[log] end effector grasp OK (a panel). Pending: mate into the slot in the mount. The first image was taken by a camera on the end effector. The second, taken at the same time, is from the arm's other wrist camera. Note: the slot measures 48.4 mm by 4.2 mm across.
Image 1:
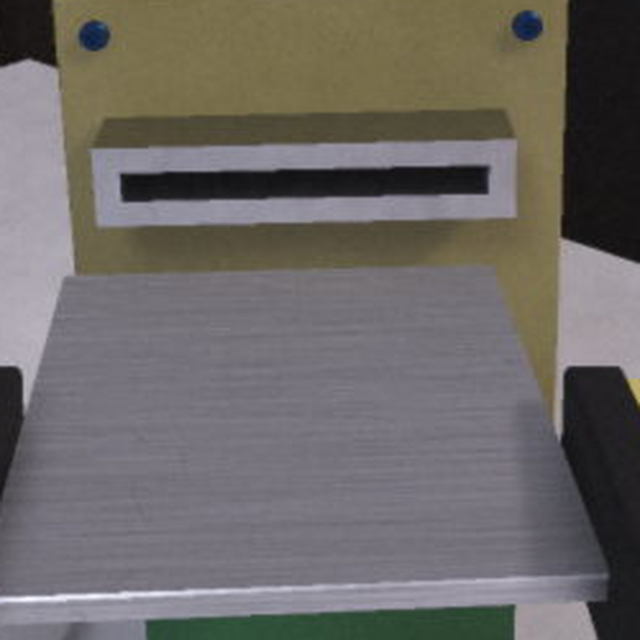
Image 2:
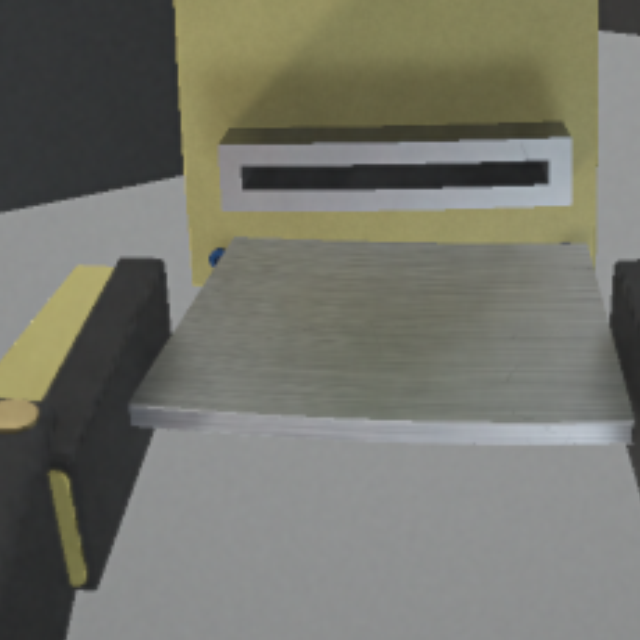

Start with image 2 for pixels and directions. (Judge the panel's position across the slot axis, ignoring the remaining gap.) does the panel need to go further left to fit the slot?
yes
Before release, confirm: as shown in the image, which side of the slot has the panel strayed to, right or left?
Right
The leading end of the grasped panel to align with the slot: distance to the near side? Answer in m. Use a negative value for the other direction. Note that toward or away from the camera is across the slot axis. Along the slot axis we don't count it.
0.0016
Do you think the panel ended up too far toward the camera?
No
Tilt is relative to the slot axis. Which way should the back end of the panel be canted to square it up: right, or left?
It should be canted right.
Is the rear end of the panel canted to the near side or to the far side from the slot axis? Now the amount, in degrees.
0°
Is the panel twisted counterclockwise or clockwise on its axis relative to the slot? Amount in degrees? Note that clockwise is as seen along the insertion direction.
Clockwise, 1°
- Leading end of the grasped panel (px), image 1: (279, 279)
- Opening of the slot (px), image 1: (304, 183)
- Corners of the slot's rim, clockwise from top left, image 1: (119, 173), (489, 164), (489, 194), (121, 202)
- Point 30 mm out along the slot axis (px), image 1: (301, 297)
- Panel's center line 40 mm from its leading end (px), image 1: (292, 519)
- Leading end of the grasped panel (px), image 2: (409, 250)
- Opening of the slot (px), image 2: (395, 176)
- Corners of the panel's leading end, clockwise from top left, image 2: (234, 236), (587, 242), (586, 259), (235, 252)
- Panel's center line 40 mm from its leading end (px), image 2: (384, 387)
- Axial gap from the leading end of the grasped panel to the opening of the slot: 0.0290 m
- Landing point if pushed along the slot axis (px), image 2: (410, 187)
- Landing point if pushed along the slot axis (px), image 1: (286, 171)
